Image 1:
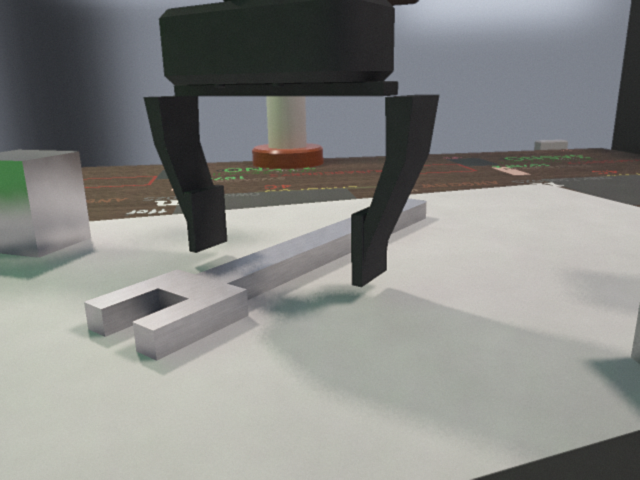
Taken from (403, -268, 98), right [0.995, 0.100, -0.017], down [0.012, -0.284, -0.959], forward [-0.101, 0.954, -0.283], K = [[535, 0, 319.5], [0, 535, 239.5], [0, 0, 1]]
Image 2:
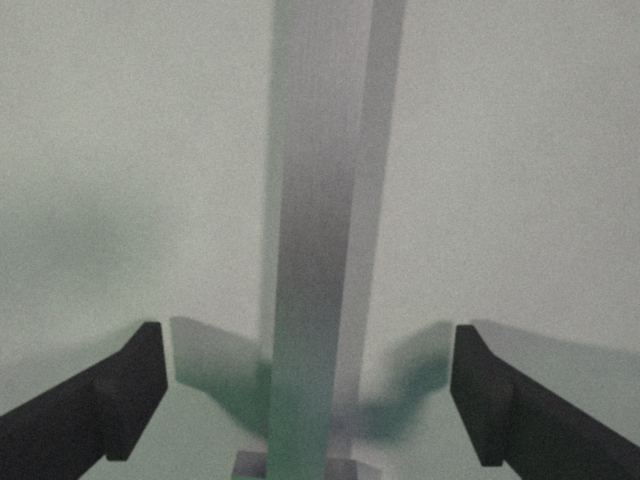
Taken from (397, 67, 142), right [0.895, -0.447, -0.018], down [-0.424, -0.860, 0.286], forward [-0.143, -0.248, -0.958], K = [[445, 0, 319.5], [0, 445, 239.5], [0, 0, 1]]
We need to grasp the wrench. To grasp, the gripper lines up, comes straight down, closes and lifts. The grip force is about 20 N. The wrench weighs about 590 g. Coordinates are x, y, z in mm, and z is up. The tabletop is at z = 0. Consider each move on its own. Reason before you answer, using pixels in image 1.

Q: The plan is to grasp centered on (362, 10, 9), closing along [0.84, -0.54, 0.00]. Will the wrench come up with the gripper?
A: Open fingertips: (238, 236) and (374, 268)
Their height above the table: 9 mm
Way in: clear.
The fingers overlap it by 4 mm from their tips.
Width at the pads: 21 mm
Once gripped, the pads press on it head-on.
Weight: about 590 g
Center of mass: (301, 254), 2 mm horizontally from the middle of where it's gripped
The pads can hold that.
Answer: Yes.

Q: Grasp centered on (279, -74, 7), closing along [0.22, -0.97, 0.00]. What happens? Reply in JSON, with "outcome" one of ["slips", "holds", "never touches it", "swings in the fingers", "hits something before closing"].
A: Open fingertips: (104, 274) and (27, 376)
Their height above the table: 7 mm
Way in: clear.
The fingers overlap it by 6 mm from their tips.
They meet a corner or a slope.
That's too steep for friction to hold.
Answer: {"outcome": "slips"}
